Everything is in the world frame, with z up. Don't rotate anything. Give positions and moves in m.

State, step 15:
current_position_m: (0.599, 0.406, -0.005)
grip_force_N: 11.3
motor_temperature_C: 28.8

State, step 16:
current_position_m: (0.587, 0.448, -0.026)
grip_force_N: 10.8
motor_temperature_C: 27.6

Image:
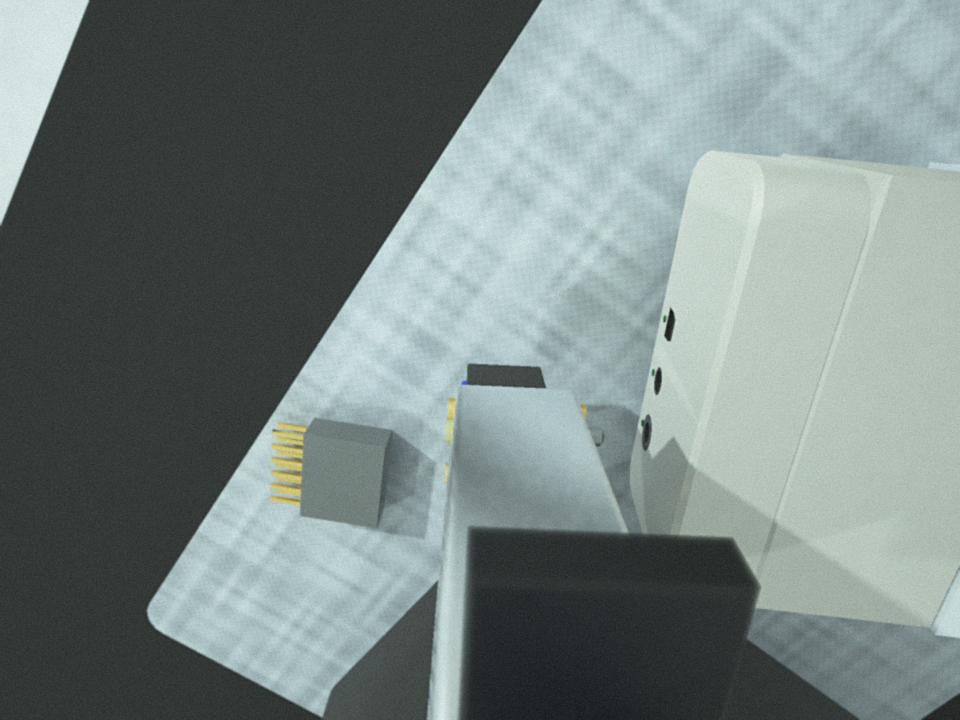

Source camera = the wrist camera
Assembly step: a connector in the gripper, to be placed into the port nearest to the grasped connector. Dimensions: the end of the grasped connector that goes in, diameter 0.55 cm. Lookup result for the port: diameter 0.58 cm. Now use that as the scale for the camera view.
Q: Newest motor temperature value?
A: 27.6 C
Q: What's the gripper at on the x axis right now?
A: 0.587
